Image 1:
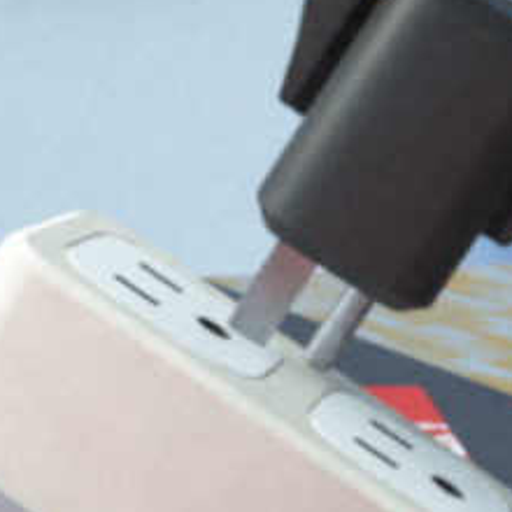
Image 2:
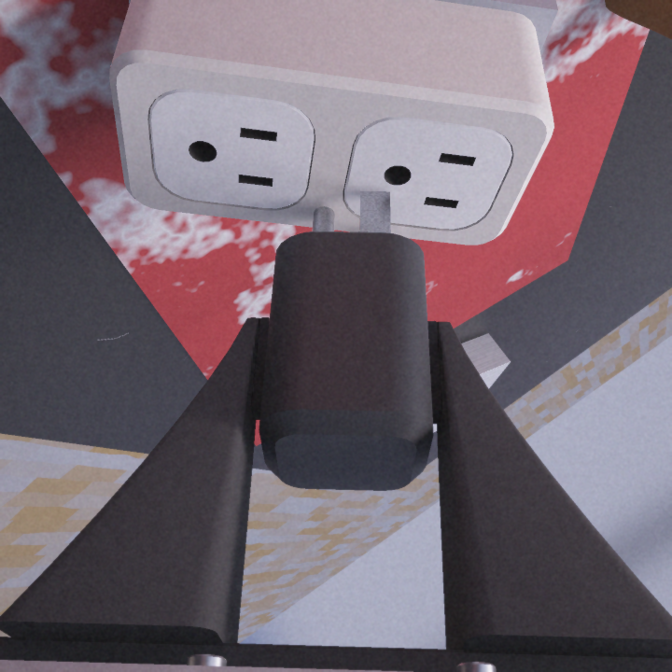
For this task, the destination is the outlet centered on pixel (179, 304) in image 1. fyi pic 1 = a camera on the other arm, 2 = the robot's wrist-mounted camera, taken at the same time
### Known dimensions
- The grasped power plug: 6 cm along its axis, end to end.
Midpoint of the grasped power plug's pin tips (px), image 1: (280, 343)
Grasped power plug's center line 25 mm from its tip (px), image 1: (371, 205)
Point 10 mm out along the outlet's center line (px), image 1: (216, 247)
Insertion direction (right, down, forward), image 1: [-0.57, 0.80, 0.20]
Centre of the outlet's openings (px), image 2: (425, 178)
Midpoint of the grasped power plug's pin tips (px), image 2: (350, 213)
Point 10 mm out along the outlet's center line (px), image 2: (427, 214)
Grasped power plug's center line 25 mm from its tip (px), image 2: (348, 303)
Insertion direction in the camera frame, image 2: [0.03, -0.84, 0.55]
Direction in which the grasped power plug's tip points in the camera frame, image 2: [0.03, -0.83, 0.56]
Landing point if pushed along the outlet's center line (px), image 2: (350, 212)
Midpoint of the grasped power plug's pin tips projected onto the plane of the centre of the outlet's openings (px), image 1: (278, 345)
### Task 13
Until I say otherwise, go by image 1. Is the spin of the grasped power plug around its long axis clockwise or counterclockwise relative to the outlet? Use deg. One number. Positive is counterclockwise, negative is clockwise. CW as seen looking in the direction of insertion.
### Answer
+8
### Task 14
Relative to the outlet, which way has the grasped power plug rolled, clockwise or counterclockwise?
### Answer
Counterclockwise
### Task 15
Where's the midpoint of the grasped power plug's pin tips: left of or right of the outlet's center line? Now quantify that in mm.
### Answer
15 mm right
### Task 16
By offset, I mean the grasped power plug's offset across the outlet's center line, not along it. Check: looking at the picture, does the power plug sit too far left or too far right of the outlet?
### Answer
Too far right
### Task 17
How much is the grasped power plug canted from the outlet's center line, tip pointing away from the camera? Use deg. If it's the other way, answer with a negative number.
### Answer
+1
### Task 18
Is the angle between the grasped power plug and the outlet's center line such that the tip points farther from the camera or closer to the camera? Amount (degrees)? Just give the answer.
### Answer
1° farther
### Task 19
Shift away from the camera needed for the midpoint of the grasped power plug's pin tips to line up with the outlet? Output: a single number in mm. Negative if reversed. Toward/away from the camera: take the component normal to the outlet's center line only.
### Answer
-11
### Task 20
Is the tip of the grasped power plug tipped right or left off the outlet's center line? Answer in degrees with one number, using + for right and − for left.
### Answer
0
